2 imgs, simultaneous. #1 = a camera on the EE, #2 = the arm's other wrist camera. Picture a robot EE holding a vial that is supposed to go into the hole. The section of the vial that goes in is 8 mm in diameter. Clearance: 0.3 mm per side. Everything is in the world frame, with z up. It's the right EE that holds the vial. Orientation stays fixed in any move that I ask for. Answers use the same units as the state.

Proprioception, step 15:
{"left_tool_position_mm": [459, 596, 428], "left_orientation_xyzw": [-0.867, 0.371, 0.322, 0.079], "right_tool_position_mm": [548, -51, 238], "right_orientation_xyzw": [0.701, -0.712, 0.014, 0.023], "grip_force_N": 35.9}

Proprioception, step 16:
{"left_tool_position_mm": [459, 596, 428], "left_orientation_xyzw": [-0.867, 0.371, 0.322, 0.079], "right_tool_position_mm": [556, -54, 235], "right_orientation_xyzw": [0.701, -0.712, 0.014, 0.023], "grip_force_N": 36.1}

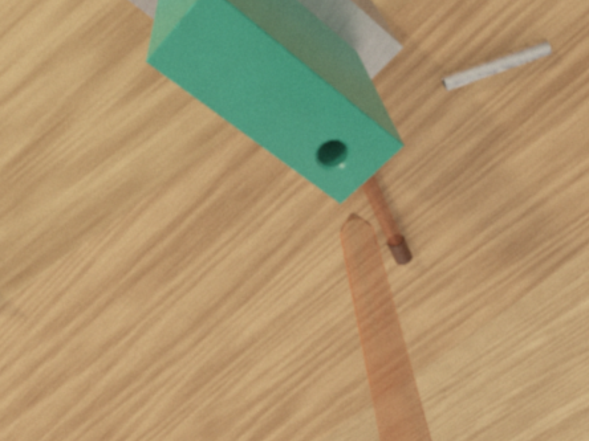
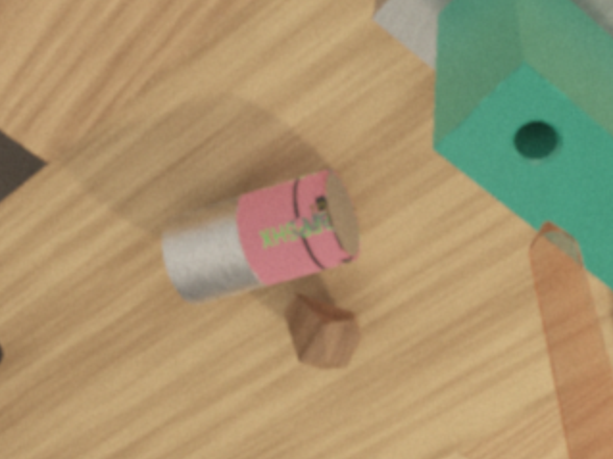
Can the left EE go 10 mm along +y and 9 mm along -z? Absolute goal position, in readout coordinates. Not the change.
[459, 606, 419]

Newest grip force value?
36.1 N

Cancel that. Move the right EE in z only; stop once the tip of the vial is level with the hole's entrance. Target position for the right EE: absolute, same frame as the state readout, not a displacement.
[556, -54, 206]
